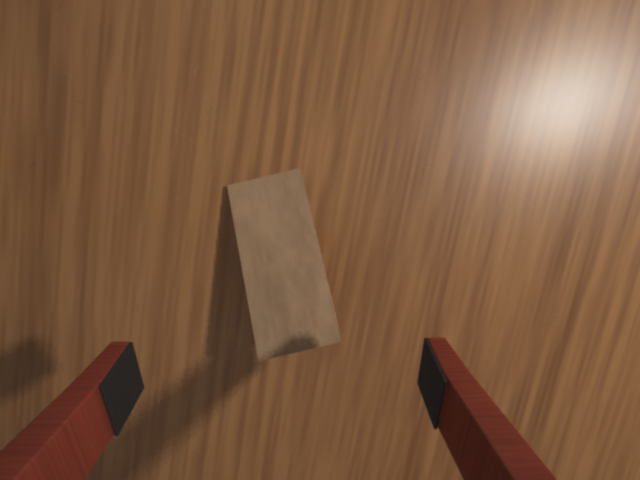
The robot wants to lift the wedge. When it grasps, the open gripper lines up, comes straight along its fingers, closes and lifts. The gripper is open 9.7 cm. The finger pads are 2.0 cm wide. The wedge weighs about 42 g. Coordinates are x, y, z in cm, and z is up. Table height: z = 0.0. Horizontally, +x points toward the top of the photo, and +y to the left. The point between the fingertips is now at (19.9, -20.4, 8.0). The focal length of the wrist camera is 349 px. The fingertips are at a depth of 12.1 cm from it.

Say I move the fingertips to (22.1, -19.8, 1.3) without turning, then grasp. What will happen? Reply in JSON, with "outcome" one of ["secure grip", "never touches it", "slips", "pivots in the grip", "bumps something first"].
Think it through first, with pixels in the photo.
Open fingertips: (185, 262) and (371, 260)
Their height above the table: 1.3 cm
Way in: clear.
The fingers overlap it by 1.9 cm from their tips.
Width at the pads: 4.5 cm
Once gripped, the pads press on it about 15° from head-on.
Weight: about 42 g
Center of mass: (287, 277)
The pads can hold that.
Answer: {"outcome": "secure grip"}

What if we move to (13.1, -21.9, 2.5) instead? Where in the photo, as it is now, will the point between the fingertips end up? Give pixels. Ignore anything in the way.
(321, 431)

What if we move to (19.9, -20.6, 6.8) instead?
(290, 347)

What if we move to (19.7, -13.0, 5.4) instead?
(106, 340)
